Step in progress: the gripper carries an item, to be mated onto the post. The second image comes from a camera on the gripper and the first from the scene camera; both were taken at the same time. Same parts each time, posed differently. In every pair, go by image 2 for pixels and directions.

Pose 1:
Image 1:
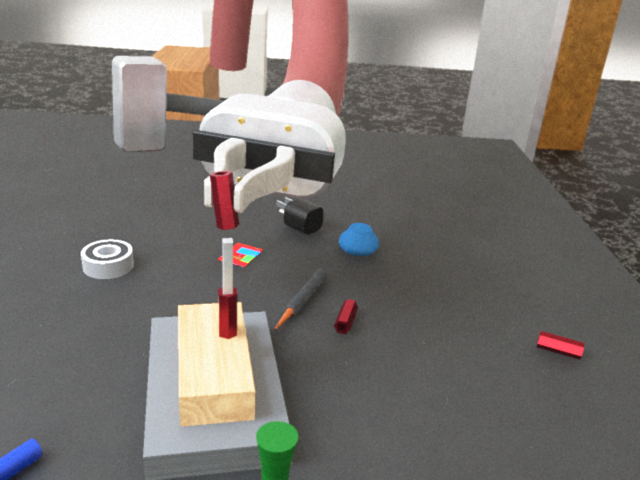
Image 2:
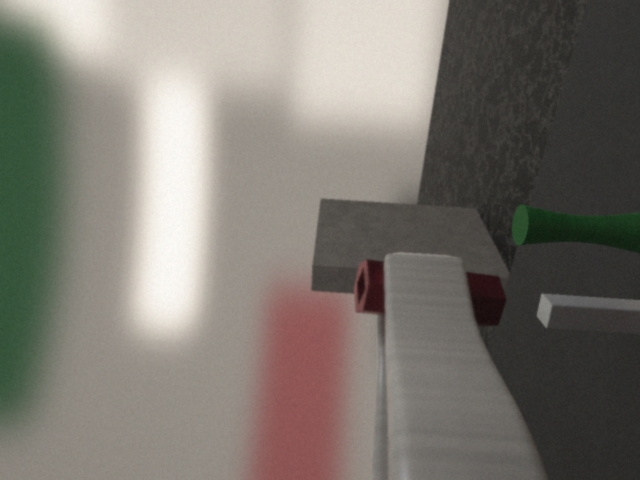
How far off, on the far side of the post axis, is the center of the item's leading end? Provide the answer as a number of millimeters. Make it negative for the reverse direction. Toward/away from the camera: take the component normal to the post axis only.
3.1
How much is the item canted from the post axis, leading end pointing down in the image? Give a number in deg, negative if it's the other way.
3
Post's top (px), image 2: (544, 310)

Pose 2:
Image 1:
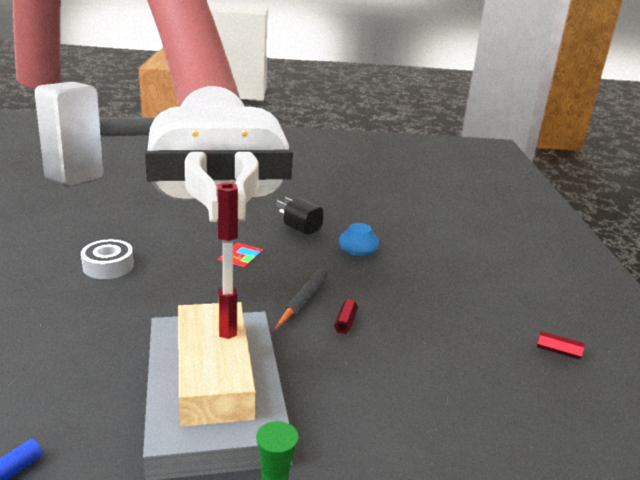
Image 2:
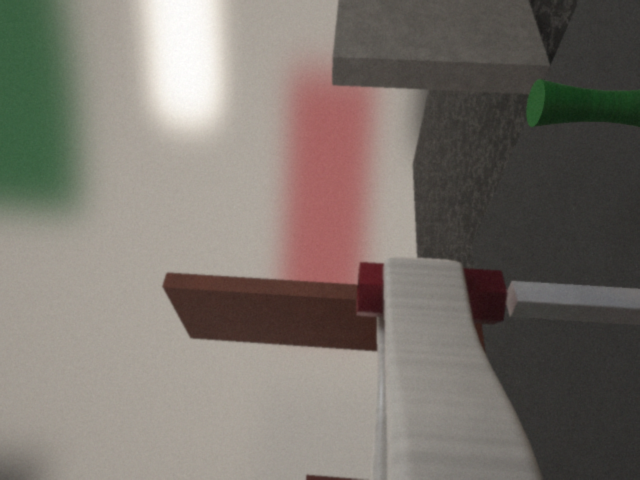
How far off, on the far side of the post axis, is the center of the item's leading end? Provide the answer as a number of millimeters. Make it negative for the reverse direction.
0.0
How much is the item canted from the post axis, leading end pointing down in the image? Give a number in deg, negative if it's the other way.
0
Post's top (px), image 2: (510, 298)

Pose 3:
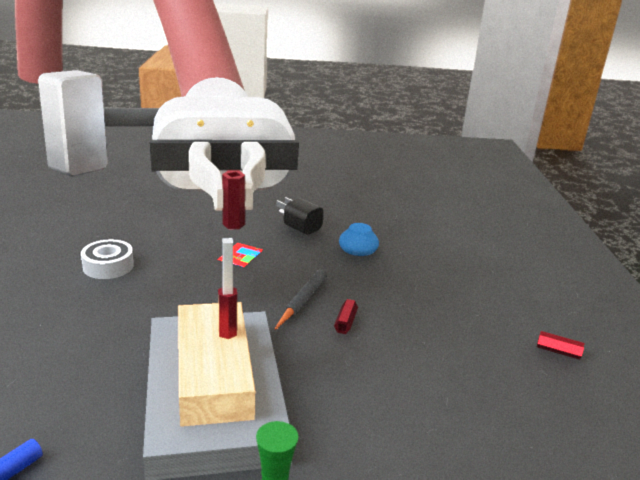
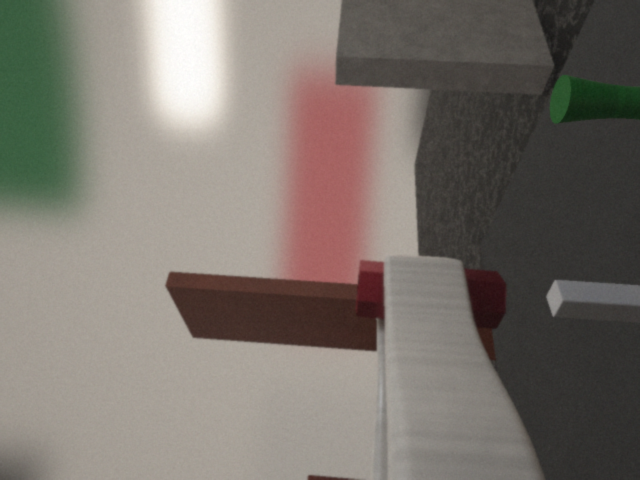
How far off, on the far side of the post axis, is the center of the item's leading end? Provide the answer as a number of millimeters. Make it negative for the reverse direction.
4.0
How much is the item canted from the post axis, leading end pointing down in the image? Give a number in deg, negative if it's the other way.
1
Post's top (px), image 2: (554, 298)

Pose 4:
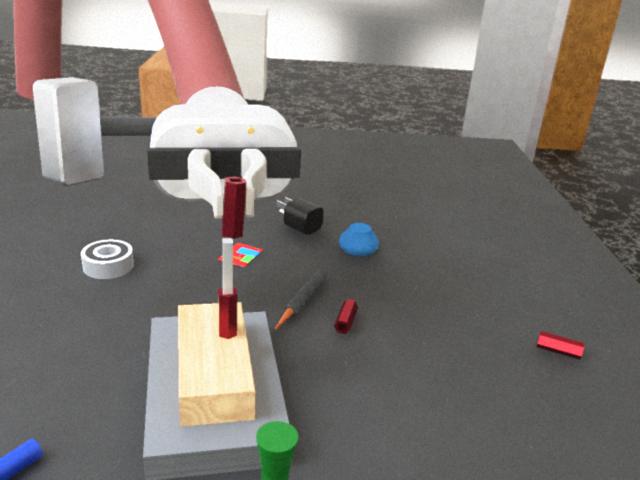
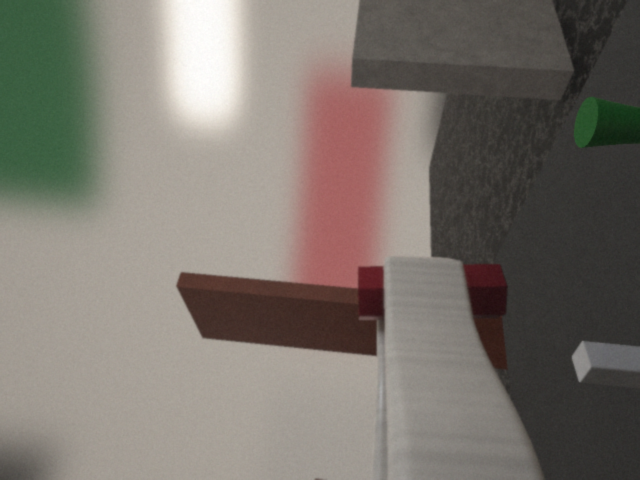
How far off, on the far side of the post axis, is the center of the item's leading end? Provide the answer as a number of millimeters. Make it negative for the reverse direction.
12.6
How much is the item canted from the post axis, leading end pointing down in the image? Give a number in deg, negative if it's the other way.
-6
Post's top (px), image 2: (581, 361)

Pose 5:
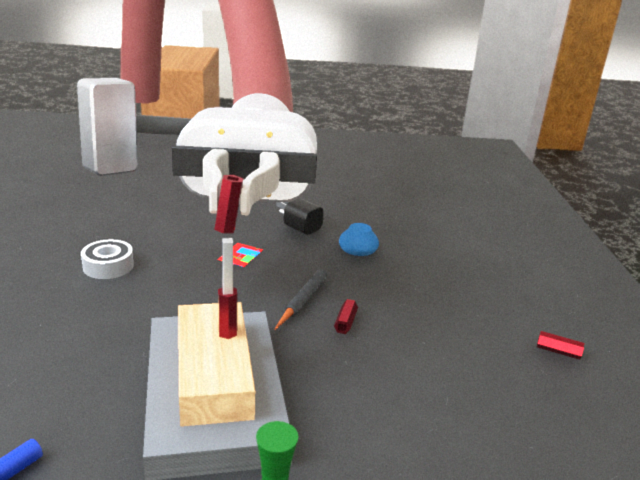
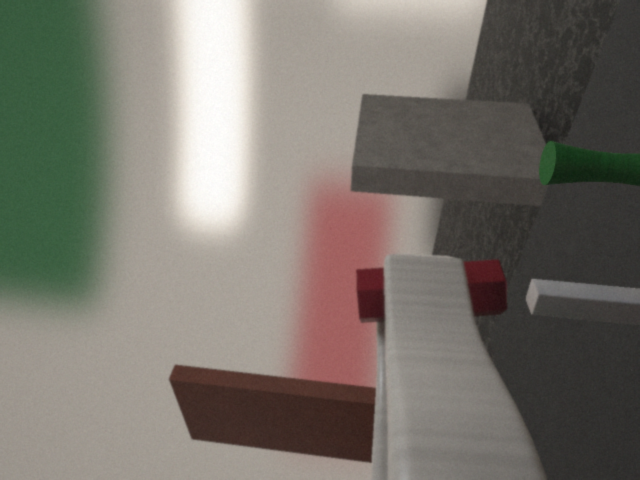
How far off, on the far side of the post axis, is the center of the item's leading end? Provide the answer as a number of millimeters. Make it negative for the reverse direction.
-1.1
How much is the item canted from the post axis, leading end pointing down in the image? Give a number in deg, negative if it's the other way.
-9
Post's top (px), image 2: (531, 296)

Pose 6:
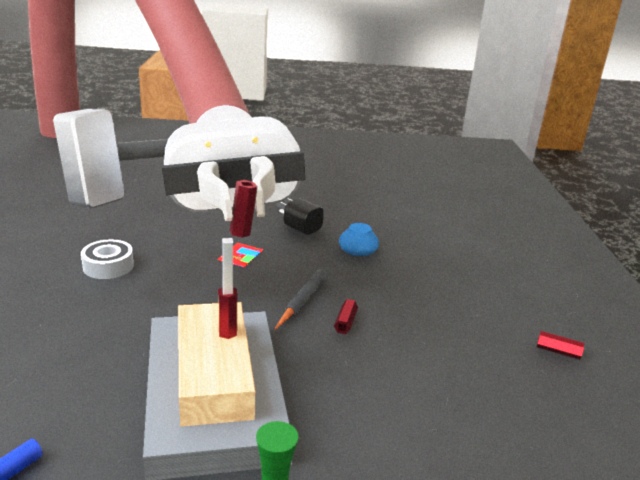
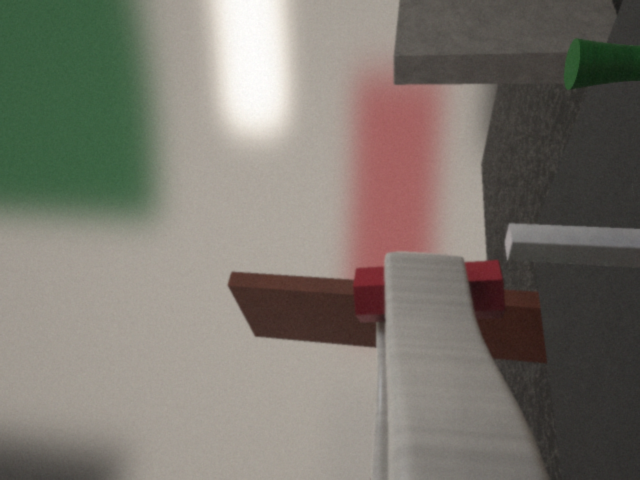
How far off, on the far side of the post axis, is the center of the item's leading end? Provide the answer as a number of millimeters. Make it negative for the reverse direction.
0.7
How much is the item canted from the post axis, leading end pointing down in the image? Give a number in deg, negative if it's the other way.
-7
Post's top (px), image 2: (508, 241)
